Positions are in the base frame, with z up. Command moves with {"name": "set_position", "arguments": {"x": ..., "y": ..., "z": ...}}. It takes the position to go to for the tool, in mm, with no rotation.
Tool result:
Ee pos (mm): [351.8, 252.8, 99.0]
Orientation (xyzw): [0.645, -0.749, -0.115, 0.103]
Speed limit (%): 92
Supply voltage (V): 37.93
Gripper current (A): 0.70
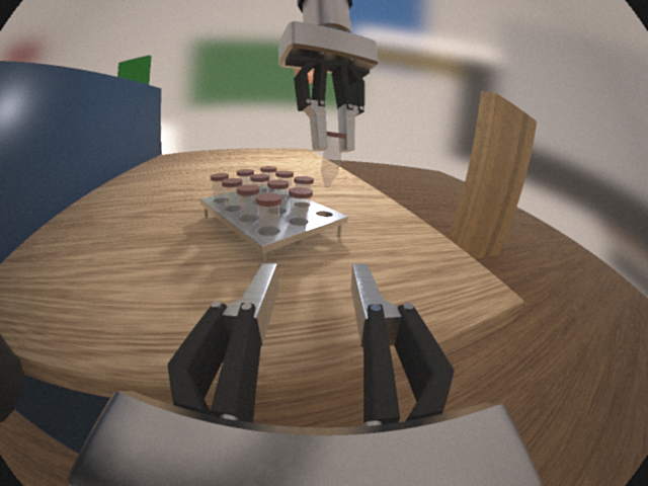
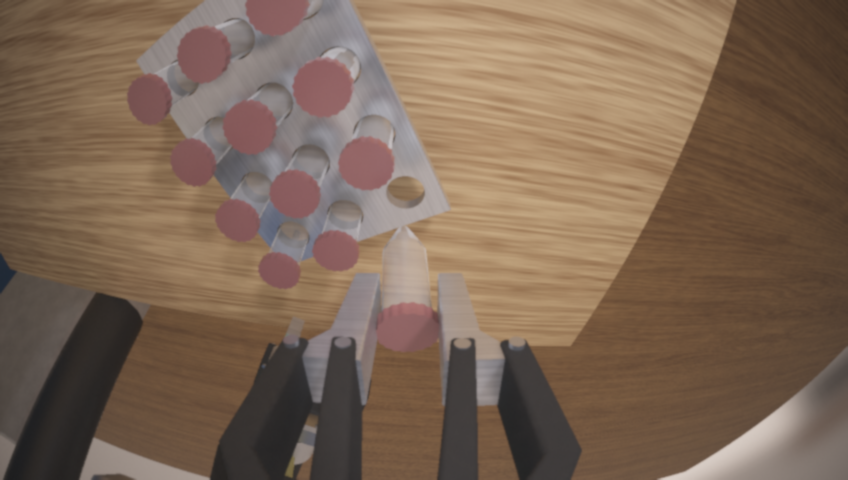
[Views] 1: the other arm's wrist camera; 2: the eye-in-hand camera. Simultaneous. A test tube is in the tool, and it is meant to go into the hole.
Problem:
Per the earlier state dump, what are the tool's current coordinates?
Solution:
[351.8, 252.8, 99.0]
